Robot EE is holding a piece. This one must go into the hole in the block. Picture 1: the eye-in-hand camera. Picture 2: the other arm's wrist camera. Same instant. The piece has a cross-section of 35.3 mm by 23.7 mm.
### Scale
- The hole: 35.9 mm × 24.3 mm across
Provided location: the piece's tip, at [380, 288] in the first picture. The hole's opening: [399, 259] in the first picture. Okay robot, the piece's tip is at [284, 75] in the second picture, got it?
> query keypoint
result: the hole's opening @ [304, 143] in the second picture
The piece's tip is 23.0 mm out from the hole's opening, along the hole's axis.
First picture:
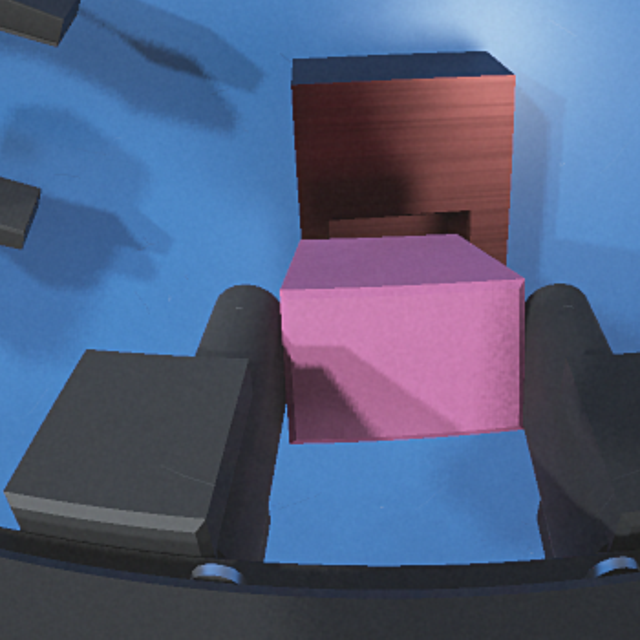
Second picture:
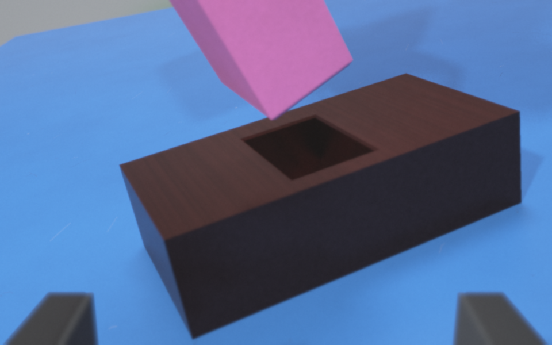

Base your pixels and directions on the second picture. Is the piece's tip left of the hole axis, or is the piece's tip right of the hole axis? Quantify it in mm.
2.4 mm left

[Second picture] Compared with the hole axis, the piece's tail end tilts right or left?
Left

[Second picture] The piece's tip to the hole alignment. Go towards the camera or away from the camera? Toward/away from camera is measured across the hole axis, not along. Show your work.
The second picture: tip at [284, 75], hole at [304, 143]
The first picture: tip at [380, 288], hole at [399, 259]
Let g be the gap along the axis, d the offset away from the second picture's camera, and s the offset to the right in the second picture
s ≈ -2.4 mm
In the second picture it looks 17.8 mm out along the axis: 0.92 g + 0.38 d = 17.8
In the first picture it looks -6.0 mm across the axis (right is positive): 0.82 d - 0.57 s = -6.0
Solving: g = 23.1 mm, d = -9.0 mm
Answer: Away

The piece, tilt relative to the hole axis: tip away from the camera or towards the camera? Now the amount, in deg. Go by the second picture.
9° away
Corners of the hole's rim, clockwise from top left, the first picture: [328, 221], [468, 212], [465, 293], [333, 303]
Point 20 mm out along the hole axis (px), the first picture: [410, 299]
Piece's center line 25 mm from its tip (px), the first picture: [388, 312]
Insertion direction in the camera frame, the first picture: [-0.11, -0.33, 0.94]
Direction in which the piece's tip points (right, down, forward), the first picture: [-0.07, 0.01, 1.00]
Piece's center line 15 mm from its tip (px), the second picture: [255, 26]
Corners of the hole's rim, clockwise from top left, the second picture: [242, 138], [314, 115], [375, 149], [292, 178]
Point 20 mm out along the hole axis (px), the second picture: [293, 75]
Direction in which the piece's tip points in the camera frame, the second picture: [0.46, 0.72, 0.52]
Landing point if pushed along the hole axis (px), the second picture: [298, 158]
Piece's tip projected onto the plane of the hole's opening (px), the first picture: [370, 242]

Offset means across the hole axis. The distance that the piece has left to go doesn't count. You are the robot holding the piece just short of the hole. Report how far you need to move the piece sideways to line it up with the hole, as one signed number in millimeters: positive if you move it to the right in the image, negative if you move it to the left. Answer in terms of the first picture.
+6.3 mm

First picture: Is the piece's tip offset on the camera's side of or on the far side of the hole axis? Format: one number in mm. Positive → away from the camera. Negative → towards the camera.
-6.9
